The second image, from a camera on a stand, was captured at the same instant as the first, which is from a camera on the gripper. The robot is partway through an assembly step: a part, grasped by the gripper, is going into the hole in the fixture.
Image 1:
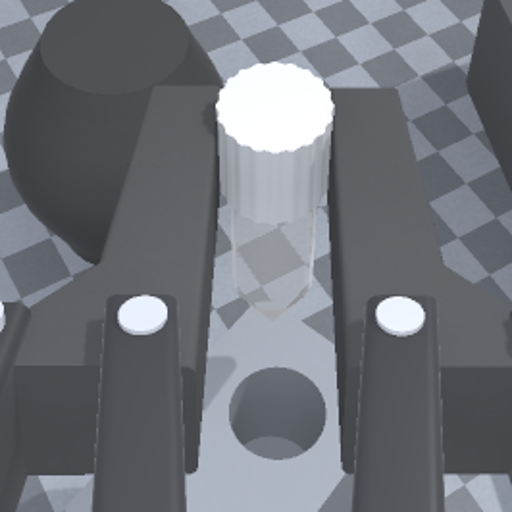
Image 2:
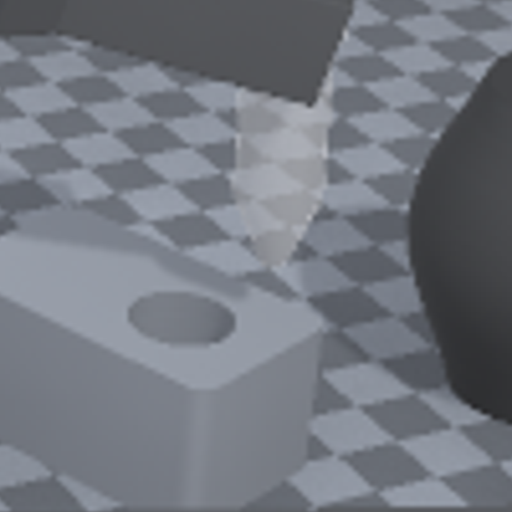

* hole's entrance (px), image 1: (277, 411)
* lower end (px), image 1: (272, 312)
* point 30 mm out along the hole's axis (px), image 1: (289, 291)
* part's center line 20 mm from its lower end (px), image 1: (273, 234)
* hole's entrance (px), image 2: (181, 318)
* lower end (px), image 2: (272, 264)
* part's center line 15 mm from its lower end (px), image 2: (280, 159)
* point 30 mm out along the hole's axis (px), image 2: (204, 113)
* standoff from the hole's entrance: 8.4 mm
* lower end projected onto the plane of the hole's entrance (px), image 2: (265, 320)
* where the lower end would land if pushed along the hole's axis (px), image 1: (269, 343)
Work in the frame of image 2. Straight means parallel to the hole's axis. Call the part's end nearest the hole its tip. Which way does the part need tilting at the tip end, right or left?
Left
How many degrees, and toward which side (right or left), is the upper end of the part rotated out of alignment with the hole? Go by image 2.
3° to the left
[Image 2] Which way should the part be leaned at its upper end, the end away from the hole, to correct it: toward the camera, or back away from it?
Toward the camera
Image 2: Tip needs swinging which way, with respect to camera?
Away from the camera.
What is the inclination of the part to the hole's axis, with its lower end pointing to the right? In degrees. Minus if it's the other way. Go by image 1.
2
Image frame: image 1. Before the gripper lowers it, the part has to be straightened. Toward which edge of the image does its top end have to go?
Right
